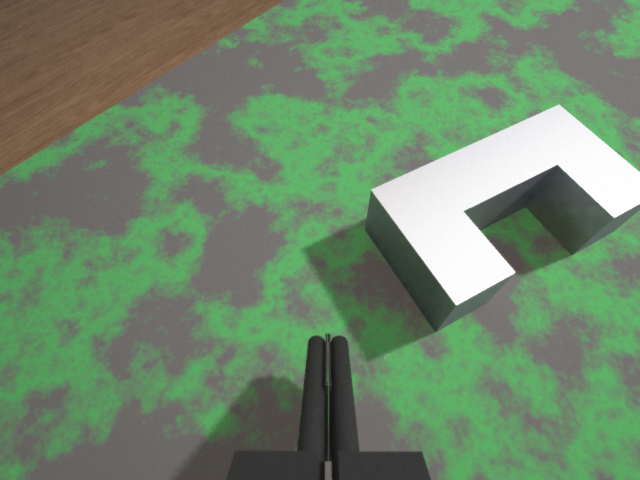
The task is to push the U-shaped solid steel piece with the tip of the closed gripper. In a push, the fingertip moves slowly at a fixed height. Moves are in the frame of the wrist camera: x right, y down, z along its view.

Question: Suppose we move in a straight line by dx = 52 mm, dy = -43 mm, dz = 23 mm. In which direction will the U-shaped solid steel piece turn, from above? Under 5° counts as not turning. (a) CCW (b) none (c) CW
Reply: b

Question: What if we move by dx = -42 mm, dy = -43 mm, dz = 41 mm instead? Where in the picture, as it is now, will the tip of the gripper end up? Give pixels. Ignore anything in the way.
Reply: [228, 236]
